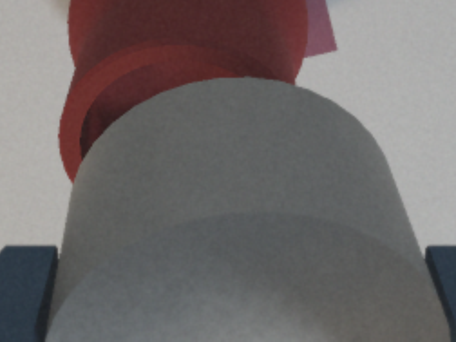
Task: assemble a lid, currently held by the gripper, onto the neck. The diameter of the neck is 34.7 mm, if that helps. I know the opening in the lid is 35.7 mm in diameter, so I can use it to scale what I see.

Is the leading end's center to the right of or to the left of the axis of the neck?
Right

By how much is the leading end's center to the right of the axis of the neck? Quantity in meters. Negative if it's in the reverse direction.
+0.0070

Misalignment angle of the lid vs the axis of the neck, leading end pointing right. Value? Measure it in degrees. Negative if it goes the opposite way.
-2.5

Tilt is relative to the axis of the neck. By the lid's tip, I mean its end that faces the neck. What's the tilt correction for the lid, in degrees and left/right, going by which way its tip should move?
2.5° right

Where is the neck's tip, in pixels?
[181, 147]

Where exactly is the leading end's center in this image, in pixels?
[233, 215]

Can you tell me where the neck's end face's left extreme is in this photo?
[62, 146]

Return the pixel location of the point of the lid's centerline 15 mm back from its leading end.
[242, 315]

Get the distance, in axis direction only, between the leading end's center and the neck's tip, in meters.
0.0130 m

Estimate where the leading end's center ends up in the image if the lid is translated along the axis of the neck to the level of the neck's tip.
[231, 147]
